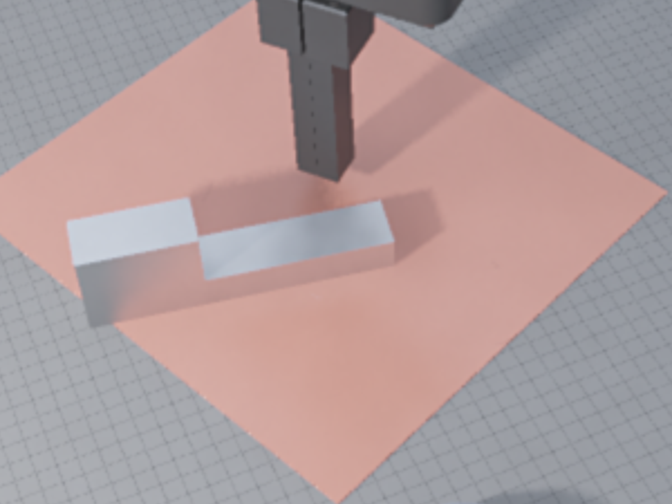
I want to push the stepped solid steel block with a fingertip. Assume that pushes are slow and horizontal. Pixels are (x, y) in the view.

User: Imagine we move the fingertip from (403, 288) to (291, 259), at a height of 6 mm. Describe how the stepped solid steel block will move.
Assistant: It slides, and turns counterclockwise by about 20° (seen from above).
